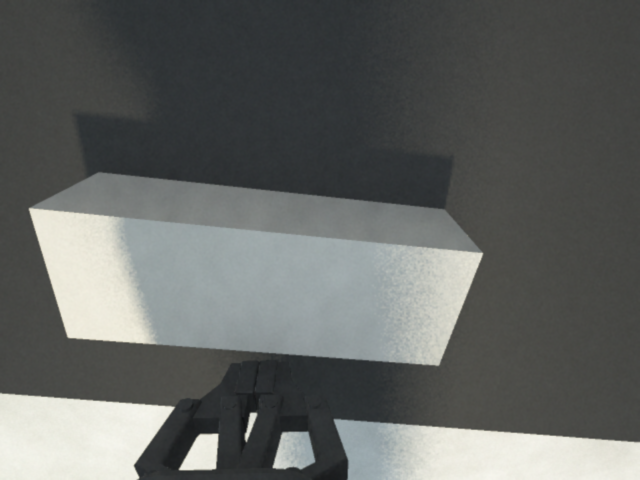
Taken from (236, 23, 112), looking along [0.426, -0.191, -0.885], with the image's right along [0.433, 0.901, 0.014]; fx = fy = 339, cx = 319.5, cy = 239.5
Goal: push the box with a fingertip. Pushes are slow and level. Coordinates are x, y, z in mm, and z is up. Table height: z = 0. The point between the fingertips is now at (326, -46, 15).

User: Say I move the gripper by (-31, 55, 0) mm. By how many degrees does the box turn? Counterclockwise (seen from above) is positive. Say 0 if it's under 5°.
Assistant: 18

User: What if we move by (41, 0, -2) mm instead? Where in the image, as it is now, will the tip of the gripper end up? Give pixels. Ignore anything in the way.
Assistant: (306, 422)

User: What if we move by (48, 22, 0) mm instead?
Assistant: (356, 421)

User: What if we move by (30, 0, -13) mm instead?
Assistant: (296, 386)

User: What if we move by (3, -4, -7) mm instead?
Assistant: (258, 364)
